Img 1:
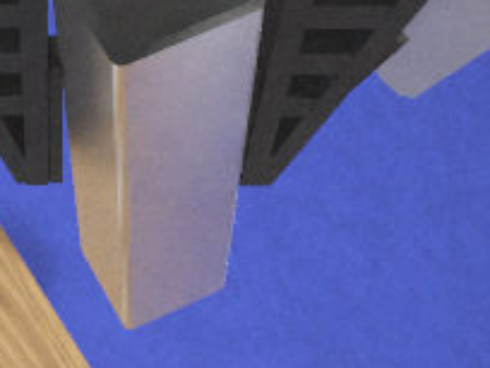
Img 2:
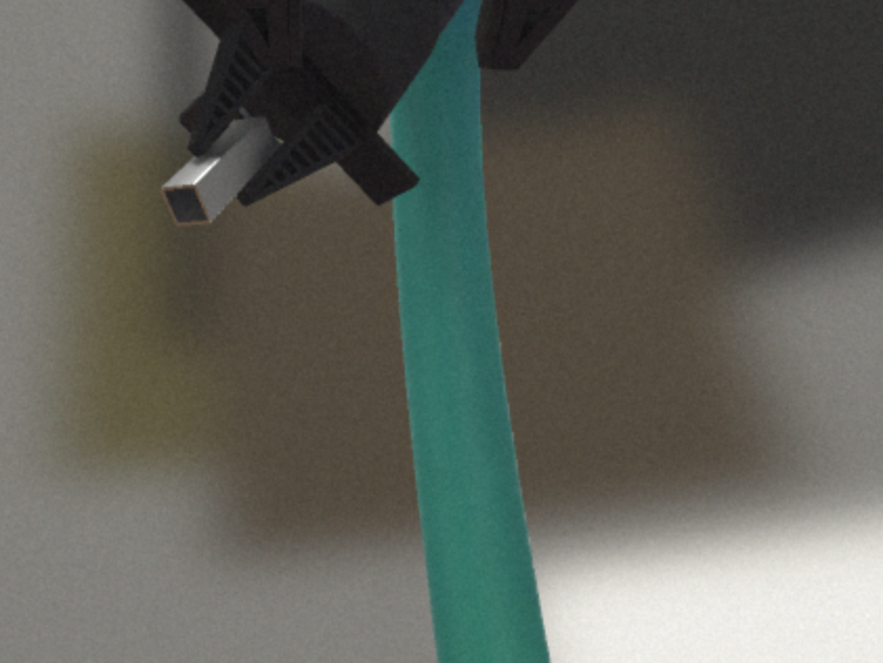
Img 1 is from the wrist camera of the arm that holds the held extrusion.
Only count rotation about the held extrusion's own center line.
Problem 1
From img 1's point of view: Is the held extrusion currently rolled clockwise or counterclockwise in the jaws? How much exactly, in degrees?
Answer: counterclockwise, 25°
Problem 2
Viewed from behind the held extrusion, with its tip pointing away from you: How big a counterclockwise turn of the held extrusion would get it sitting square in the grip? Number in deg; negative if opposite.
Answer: -25
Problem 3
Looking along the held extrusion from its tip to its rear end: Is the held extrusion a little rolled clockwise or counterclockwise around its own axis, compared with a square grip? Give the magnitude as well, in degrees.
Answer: clockwise, 25°
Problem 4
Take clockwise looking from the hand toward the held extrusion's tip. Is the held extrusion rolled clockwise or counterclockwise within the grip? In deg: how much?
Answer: counterclockwise, 25°
